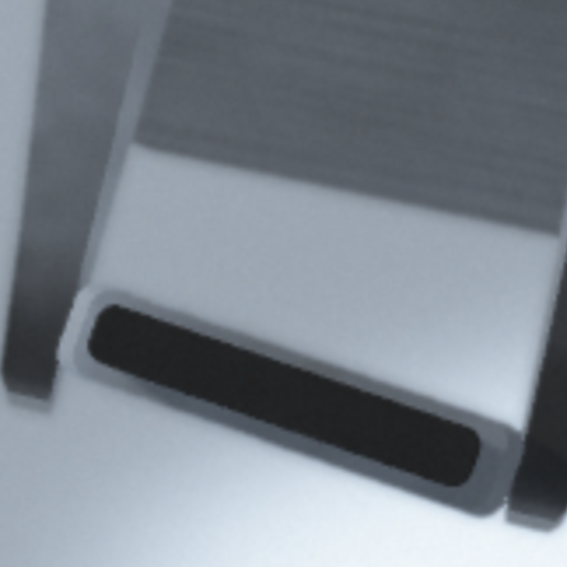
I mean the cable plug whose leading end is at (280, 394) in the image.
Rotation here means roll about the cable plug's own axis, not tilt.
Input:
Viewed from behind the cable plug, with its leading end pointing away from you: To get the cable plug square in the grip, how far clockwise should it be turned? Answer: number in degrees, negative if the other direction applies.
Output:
6

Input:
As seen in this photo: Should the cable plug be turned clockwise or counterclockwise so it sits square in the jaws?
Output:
Counterclockwise
